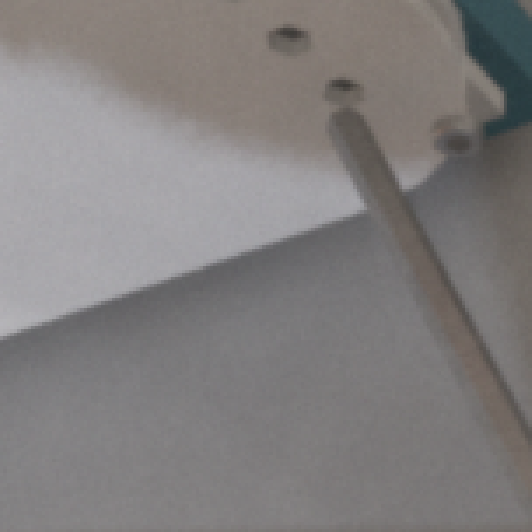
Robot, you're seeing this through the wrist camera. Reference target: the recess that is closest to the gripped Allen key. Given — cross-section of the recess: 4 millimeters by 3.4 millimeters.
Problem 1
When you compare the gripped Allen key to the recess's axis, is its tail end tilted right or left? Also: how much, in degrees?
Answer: right, 18 deg
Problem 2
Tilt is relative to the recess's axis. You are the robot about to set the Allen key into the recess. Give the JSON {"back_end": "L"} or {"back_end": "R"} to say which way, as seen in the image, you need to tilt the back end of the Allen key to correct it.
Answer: {"back_end": "L"}
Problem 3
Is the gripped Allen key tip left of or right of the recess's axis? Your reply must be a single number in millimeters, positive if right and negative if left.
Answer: 0.0
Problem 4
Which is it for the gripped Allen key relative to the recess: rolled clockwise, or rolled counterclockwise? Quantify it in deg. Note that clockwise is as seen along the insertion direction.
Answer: Hard to tell from this view: probably between 31 deg clockwise and 1 deg counterclockwise. I'd look again from closer, or from another side.
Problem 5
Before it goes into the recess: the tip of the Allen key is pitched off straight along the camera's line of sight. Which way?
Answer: Away from the lens
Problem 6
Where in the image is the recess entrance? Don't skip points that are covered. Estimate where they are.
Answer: [343, 93]
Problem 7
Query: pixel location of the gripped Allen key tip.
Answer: [343, 121]
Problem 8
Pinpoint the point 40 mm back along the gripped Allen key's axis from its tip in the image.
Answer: [511, 438]
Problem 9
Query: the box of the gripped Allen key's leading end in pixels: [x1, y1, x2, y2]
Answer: [325, 105, 362, 137]
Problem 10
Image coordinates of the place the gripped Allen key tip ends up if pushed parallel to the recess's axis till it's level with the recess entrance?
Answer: [344, 94]
